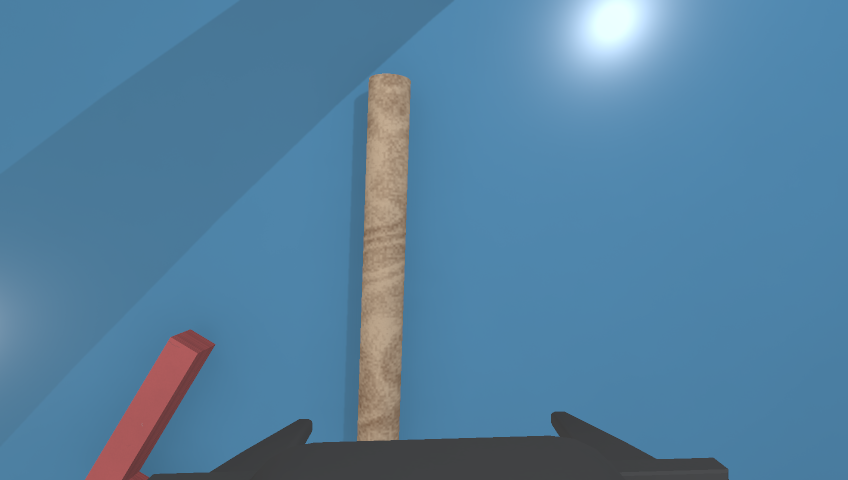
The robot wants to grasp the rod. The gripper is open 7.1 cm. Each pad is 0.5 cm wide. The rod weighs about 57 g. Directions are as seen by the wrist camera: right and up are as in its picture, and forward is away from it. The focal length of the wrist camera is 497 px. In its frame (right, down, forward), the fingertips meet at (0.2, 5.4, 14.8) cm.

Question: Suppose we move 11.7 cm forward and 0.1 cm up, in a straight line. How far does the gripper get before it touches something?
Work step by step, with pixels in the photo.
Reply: Path of the gripper's tip: (431, 422) to (429, 340)
Height above the table: 14.8 cm to 3.0 cm
Nothing is in the way.
Answer: All the way
